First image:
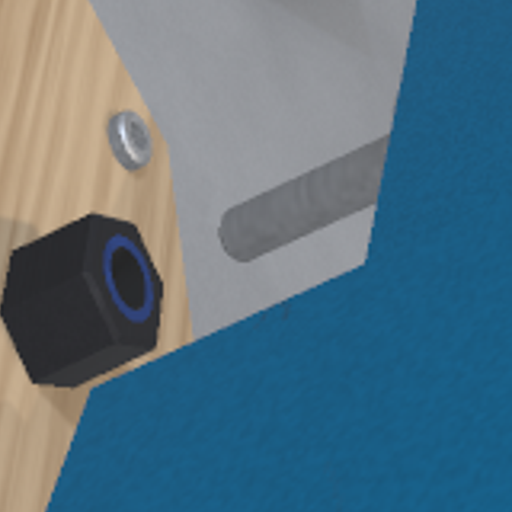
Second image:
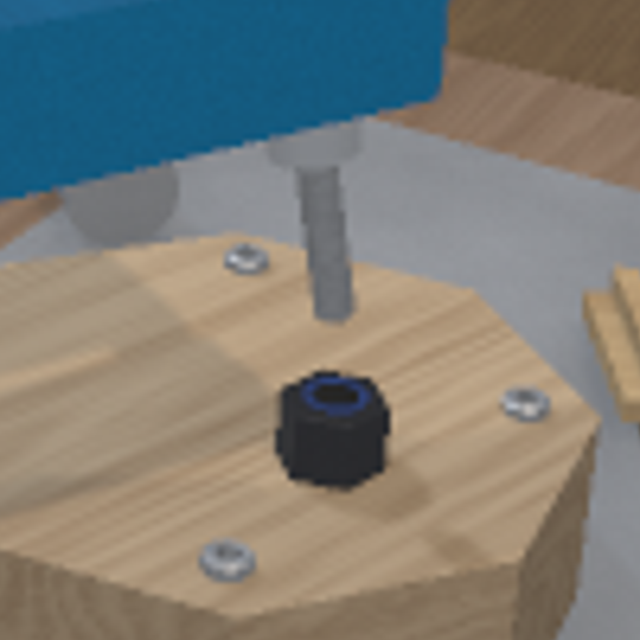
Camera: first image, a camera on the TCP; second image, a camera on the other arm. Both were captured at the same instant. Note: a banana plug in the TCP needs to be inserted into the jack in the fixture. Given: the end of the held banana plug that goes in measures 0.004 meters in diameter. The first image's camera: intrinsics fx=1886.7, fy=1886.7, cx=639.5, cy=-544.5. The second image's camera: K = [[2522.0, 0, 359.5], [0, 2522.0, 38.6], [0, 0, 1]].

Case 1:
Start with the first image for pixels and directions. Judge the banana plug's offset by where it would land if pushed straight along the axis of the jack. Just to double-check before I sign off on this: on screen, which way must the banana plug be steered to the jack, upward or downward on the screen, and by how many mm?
Upward, 0.6 mm

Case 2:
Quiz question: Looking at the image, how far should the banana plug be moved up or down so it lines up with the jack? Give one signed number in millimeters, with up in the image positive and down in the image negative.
+0.6 mm

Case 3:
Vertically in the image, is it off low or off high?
Low

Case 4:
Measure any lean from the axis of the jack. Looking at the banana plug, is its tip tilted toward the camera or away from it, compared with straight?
away

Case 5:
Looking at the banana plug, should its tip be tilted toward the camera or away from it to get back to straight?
toward

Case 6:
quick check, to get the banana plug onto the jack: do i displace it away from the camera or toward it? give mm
away from the camera, 0.8 mm

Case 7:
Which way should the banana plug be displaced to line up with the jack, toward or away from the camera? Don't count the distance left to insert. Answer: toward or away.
away
